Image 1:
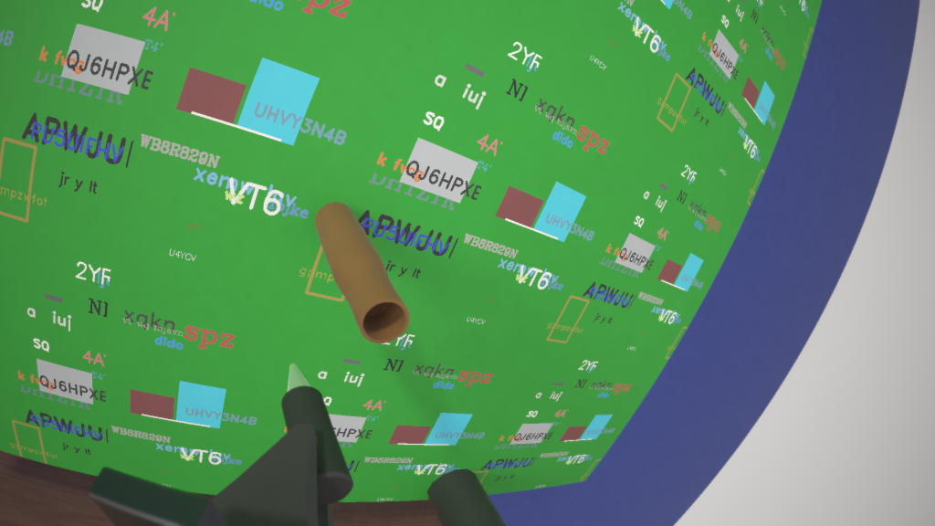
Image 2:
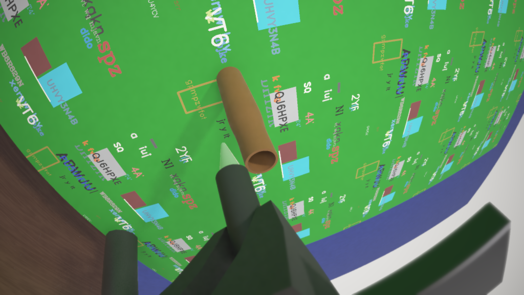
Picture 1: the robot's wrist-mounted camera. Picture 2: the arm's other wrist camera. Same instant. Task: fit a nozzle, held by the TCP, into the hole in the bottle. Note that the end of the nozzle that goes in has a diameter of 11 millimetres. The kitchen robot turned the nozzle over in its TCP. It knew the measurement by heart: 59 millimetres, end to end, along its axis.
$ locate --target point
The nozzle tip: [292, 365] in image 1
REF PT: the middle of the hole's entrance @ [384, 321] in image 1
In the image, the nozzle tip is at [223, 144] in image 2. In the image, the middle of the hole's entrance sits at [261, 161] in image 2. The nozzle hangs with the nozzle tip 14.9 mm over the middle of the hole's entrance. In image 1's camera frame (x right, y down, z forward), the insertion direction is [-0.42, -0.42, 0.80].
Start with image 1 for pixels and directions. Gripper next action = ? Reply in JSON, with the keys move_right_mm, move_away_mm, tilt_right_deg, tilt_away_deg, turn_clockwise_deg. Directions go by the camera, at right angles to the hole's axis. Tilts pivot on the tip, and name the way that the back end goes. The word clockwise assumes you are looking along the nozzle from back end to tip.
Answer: {"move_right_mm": 40.3, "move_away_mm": 4.9, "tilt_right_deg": -2, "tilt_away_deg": 0, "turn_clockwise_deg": 0}
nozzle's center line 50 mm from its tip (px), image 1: [321, 466]
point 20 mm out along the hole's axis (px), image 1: [399, 349]
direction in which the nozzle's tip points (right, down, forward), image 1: [-0.46, -0.41, 0.79]
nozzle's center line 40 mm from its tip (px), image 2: [242, 212]
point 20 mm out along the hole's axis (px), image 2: [271, 185]
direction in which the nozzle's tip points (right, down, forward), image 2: [-0.29, -0.66, 0.69]
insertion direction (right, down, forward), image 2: [-0.27, -0.64, 0.72]
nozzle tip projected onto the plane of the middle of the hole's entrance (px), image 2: [218, 126]
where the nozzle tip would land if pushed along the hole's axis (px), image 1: [288, 343]
